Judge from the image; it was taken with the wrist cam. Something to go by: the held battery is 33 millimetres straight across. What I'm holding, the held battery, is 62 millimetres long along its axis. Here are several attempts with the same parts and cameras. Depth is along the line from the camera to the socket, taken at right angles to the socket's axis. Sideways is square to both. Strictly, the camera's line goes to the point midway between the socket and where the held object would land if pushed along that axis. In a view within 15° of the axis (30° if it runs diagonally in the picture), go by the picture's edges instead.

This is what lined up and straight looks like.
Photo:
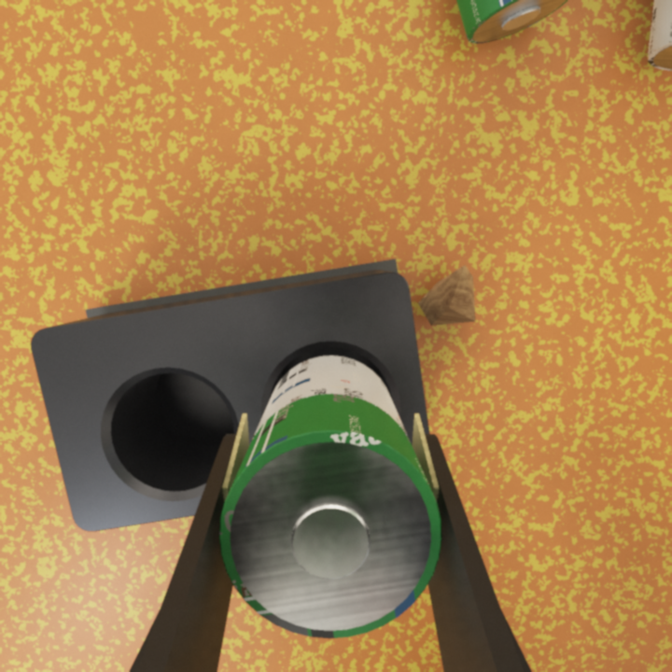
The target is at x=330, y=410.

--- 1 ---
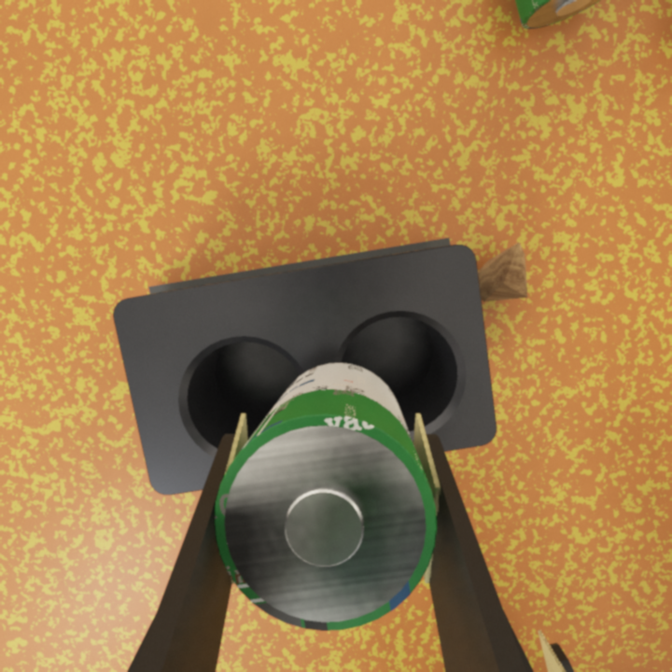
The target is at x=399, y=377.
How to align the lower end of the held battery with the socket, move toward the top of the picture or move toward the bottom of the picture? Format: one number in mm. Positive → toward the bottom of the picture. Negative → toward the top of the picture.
-9.6

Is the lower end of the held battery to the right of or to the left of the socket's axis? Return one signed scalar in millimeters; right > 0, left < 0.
-17.6

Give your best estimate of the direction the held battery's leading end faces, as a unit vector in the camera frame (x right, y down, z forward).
[0.04, -0.07, 1.00]

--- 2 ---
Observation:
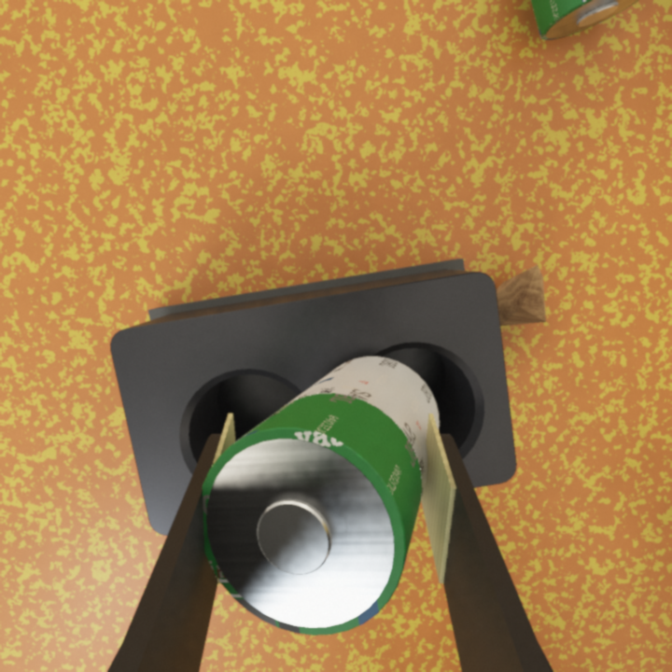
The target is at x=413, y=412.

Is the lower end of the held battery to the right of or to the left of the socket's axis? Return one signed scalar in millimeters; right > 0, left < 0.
-10.2

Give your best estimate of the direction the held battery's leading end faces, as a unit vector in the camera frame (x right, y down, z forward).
[0.27, -0.13, 0.95]

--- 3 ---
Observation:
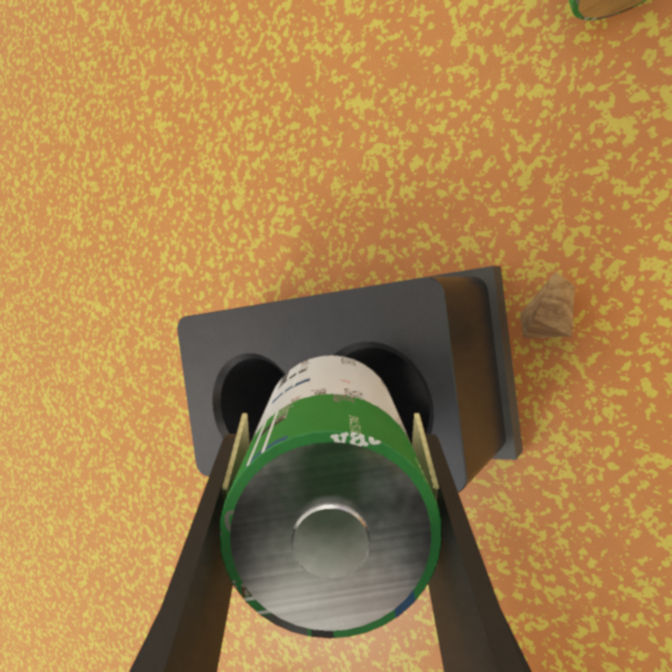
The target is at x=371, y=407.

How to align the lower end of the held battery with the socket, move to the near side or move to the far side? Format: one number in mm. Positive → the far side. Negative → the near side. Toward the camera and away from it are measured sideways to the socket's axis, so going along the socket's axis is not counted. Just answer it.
-1.4

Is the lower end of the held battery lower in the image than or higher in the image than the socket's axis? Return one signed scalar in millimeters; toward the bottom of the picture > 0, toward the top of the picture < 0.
-1.9

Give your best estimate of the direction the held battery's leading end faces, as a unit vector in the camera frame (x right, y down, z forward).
[-0.01, -0.14, 0.99]
